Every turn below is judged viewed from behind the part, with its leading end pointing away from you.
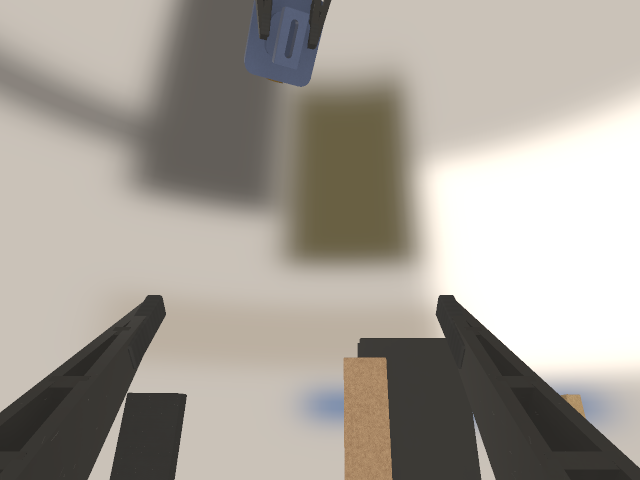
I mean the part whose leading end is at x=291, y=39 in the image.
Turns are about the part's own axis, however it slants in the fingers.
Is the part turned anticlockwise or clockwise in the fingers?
Anticlockwise
